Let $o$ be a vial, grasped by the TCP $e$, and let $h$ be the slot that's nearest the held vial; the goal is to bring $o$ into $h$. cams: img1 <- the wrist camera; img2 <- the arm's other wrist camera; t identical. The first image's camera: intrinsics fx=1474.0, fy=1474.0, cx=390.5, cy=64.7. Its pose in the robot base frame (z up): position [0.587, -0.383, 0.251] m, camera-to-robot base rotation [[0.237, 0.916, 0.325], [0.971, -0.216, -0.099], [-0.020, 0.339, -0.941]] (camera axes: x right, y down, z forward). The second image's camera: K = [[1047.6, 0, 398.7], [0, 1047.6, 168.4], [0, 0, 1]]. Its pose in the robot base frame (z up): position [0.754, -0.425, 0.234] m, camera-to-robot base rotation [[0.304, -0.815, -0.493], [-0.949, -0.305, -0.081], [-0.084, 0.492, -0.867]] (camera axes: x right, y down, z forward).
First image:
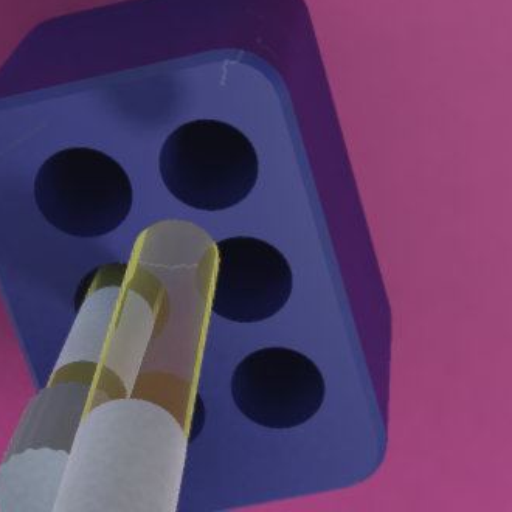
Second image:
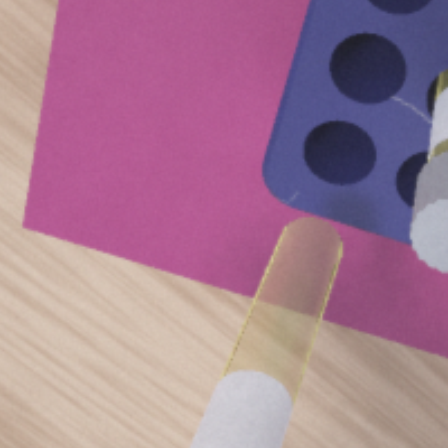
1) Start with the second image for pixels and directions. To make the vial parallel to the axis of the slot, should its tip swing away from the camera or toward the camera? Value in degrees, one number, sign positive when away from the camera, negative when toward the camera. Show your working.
If it were straight, the vial would be seen about 35° from end-on
It's seen about 34° from end-on
Its rear end leans 35 - 34 = 1° toward the camera, so its tip points away from the camera
=> -1
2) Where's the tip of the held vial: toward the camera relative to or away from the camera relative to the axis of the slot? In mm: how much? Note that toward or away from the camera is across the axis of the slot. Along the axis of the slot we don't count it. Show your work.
The second image: tip at [312, 241], slot at [339, 153]
The first image: tip at [176, 255], slot at [208, 165]
Let g be the gap along the axis, d the offset away from the second image's camera, and s the offset to the right in the second image
s ≈ -0.4 mm
In the second image it looks 14.8 mm out along the axis: 0.5 g + 0.87 d = 14.8
In the first image it looks 11.2 mm out along the axis: 0.42 g - 0.74 d + 0.53 s = 11.2
Solving: g = 28.4 mm, d = 0.7 mm
=> Away, 0.7 mm
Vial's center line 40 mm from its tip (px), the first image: [128, 454]
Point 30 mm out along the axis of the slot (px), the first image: [173, 268]
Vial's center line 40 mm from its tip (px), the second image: [250, 408]
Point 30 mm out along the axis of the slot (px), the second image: [314, 244]
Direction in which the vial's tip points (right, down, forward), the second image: [0.12, -0.47, 0.87]
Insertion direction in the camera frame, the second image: [0.08, -0.49, 0.87]
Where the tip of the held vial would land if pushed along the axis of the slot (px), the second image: [336, 156]
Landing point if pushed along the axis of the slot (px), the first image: [209, 159]
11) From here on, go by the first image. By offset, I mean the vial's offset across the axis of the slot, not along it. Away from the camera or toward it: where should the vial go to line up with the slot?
Away from it
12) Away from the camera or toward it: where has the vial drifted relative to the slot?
Toward it
